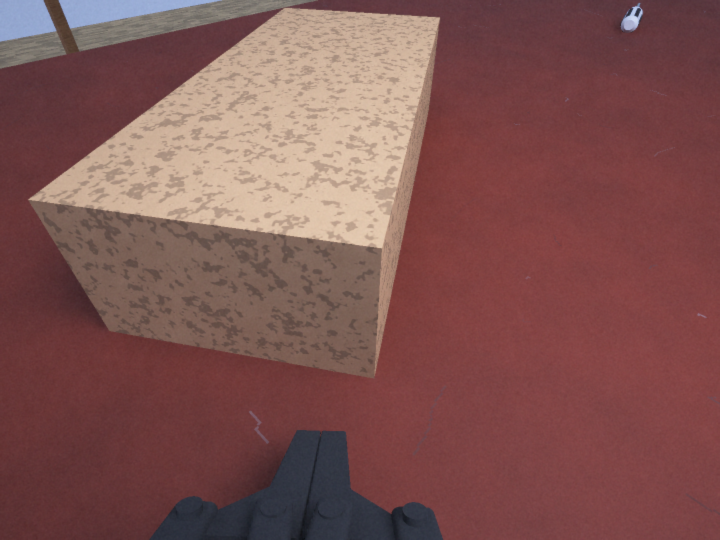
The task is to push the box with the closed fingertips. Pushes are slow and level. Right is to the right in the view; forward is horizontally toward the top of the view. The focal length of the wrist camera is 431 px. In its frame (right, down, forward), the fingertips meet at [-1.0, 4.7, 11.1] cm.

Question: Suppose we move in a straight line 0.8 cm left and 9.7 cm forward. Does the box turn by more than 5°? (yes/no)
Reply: no

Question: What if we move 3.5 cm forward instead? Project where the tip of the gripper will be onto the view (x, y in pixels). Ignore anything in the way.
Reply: [328, 340]
